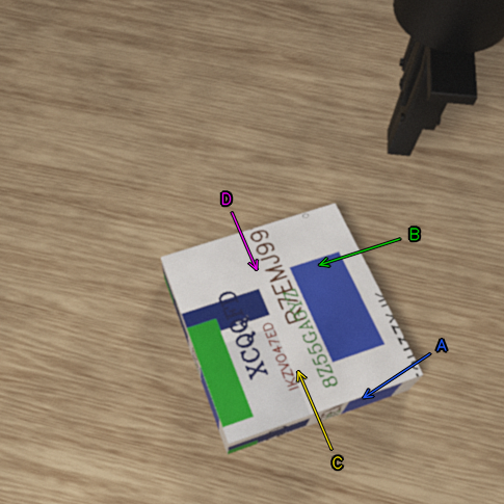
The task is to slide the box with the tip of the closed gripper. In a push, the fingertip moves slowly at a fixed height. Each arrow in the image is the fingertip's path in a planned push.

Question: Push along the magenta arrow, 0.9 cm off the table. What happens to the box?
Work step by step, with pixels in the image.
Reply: The push goes from [232, 212] to [256, 269].
In the image, it goes mostly down.
The center of mass is at [283, 323]. Projected to the push's height, it's at [282, 327].
The push's line passes through the center of mass.
Pushing down, through the center of mass, slides it with almost no turn.
Answer: It slides along with almost no turn.
